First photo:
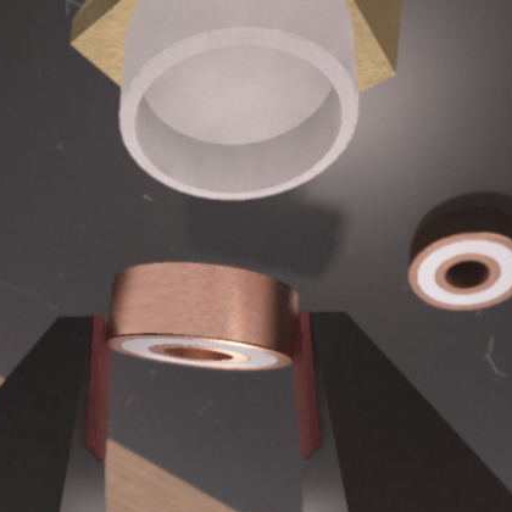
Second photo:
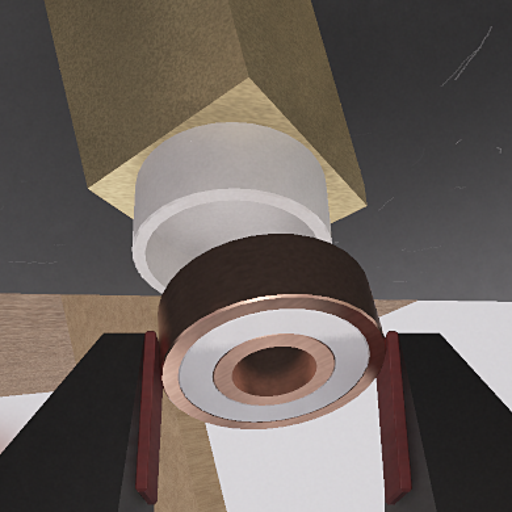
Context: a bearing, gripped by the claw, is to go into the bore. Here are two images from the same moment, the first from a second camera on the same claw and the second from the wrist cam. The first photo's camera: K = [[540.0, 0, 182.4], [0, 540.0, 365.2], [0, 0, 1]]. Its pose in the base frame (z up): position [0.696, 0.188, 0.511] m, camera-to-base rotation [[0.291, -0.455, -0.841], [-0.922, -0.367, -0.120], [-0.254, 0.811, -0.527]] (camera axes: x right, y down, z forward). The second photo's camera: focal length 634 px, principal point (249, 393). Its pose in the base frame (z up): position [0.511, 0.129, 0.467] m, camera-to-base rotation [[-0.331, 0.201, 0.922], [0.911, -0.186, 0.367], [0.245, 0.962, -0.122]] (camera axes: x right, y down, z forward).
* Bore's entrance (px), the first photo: (236, 132)
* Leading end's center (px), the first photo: (204, 293)
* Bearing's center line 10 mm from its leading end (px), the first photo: (199, 341)
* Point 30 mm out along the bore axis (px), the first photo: (236, 279)
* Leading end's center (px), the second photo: (264, 314)
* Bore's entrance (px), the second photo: (232, 259)
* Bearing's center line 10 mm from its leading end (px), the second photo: (272, 359)
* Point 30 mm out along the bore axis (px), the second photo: (236, 384)
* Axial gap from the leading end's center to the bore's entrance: 25 mm
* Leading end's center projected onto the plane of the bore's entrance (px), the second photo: (259, 204)
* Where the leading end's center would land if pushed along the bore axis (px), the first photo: (206, 189)
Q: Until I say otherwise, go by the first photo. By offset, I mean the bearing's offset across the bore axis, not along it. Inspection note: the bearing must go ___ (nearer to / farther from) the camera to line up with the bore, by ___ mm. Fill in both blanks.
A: Nearer to, 17 mm
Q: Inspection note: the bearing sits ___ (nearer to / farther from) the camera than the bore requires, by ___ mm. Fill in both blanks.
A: Farther from, 17 mm
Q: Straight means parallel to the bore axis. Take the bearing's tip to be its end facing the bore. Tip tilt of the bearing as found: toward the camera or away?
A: As found, the tip is tilted 9° toward the camera.
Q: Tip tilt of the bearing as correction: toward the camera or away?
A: As correction, the tip should be tilted 9° away from the camera.
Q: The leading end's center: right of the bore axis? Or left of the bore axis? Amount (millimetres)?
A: Left, 6 mm
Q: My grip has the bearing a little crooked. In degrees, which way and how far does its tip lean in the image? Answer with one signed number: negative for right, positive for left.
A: -5°
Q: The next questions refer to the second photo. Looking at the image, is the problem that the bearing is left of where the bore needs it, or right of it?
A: It's right of it.
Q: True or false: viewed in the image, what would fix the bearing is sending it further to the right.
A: False
